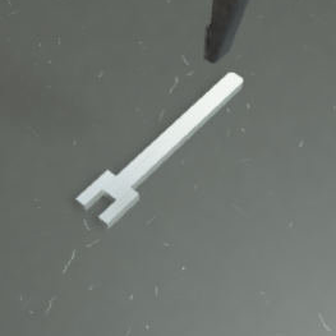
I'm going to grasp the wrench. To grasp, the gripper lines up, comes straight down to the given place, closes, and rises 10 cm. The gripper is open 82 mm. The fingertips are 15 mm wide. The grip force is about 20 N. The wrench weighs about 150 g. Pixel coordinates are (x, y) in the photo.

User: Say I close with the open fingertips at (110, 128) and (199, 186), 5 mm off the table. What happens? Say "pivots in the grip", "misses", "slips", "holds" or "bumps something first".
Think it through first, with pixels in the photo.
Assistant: Way in: clear.
The fingers overlap it by 3 mm from their tips.
Width at the pads: 13 mm
Once gripped, the pads press on it head-on.
Weight: about 150 g
Center of mass: (163, 147), 10 mm horizontally from the middle of where it's gripped
The pads can hold that.
Answer: holds
